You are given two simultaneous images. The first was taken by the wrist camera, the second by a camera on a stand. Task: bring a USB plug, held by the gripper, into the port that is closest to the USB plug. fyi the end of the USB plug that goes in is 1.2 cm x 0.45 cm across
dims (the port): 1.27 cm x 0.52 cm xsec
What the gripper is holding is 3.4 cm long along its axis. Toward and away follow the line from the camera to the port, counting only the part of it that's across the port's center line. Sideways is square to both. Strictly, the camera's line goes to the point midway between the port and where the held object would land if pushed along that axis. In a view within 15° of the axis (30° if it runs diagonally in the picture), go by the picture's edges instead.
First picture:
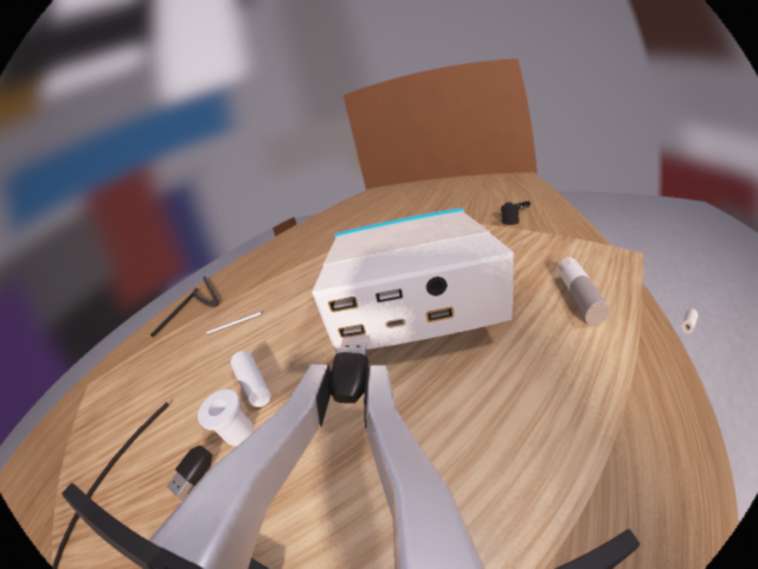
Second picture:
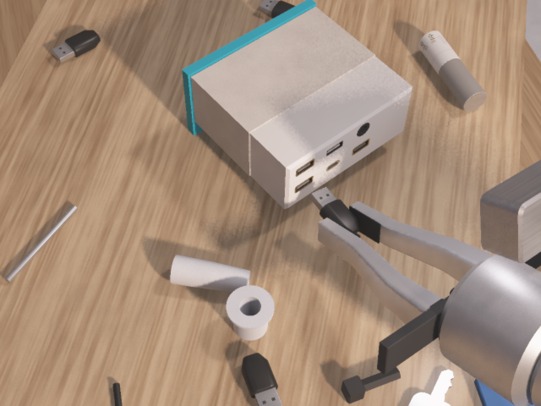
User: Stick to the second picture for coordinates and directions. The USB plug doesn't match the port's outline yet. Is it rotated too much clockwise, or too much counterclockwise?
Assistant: It's rotated too much clockwise.
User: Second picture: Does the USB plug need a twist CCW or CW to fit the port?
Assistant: It needs a 12° twist CCW.
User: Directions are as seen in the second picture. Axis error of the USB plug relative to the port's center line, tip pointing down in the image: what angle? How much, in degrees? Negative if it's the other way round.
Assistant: -6
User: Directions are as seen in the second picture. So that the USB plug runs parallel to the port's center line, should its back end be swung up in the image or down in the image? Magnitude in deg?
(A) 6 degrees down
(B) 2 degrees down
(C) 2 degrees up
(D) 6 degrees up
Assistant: D
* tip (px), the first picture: [354, 341]
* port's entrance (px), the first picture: [351, 331]
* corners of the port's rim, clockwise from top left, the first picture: [338, 329], [362, 325], [364, 332], [341, 336]
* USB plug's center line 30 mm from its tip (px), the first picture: [346, 391]
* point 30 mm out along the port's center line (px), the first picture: [346, 371]
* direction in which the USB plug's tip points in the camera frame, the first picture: [0.05, -0.53, 0.84]
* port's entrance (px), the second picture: [304, 184]
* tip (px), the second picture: [317, 192]
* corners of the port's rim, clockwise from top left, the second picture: [296, 187], [312, 176], [311, 181], [295, 192]
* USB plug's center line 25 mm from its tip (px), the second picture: [342, 222]
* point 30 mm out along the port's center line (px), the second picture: [337, 216]
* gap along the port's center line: 10 mm
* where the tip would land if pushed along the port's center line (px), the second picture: [307, 182]
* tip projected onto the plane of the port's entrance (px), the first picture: [356, 329]
